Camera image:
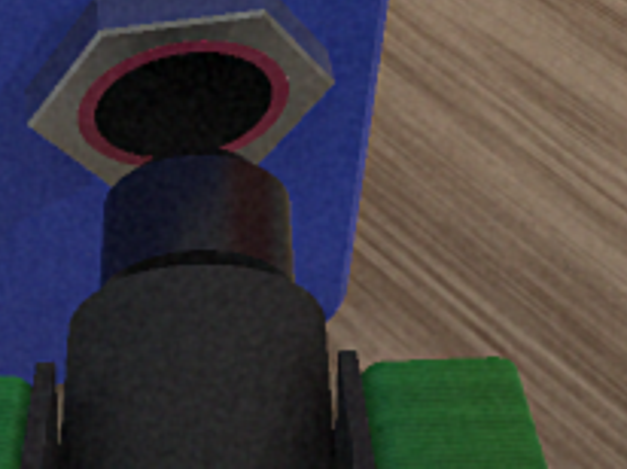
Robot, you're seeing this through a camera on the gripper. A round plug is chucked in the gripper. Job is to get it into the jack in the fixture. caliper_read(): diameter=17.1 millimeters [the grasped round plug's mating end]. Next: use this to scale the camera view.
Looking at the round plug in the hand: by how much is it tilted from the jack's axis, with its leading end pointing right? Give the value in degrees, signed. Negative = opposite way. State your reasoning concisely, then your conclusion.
Leading end at (197,183)
20 mm back along its center line: (198,402)
If it were straight, that would be at (230,400)
The difference has a component of 32.0 px left
At about 12.33 px/mm, that's 32.0 / 12.33 = 2.6 mm
Its rear end leans asin(2.6 / 20) = 7° that way, so its leading end points right
Answer: 7

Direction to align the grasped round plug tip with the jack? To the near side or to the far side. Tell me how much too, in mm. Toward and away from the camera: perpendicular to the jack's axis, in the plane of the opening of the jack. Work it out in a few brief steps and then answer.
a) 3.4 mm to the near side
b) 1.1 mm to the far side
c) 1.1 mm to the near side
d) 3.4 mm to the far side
Leading end at (197,183), jack at (184,106)
Gap along the axis ≈ 7.7 mm
Pushed straight in, it lands at (186,112)
Its miss has a component of 6.3 px to the far side
Scale that way ≈ 5.9 px/mm
Offset = 6.3 / 5.9 = 1.1 mm
Answer: c

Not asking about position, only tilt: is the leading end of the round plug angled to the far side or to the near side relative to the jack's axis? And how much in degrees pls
1° to the far side
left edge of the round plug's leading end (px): (133,187)
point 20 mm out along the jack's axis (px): (214,304)
